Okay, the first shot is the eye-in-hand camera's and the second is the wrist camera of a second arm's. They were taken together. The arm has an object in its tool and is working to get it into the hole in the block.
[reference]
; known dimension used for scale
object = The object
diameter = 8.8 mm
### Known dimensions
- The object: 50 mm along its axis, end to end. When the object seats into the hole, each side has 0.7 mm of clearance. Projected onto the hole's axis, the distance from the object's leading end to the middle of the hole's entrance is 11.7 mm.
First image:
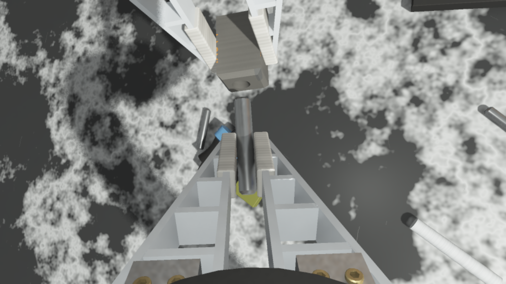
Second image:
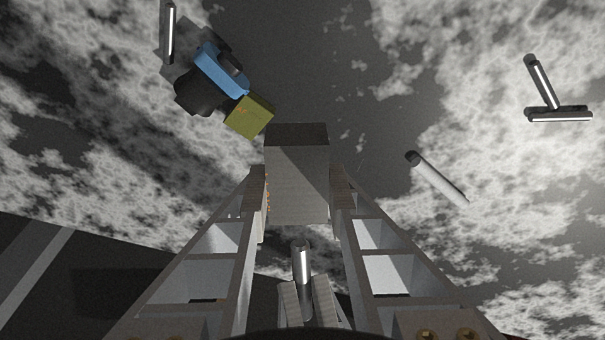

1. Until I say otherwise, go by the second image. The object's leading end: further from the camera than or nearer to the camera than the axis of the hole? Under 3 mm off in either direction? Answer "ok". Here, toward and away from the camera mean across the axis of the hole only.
Nearer
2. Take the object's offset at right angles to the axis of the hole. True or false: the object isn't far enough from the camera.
True
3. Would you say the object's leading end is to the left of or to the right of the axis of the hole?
Right
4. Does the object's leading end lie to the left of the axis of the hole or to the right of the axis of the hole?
Right
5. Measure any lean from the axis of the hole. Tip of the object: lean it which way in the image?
Right
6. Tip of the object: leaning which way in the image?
Left
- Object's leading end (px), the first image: [242, 98]
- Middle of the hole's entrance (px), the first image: [241, 84]
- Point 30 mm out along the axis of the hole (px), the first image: [242, 135]
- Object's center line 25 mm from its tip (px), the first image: [245, 144]
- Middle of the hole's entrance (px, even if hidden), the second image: [294, 212]
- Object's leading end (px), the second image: [299, 242]
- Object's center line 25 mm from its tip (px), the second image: [302, 281]
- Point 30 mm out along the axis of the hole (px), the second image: [295, 262]
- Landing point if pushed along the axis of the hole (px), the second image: [299, 221]
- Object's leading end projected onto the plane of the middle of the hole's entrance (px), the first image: [241, 78]
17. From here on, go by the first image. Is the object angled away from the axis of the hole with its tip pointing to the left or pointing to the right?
Left
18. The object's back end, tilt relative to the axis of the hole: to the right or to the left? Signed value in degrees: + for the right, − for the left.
2
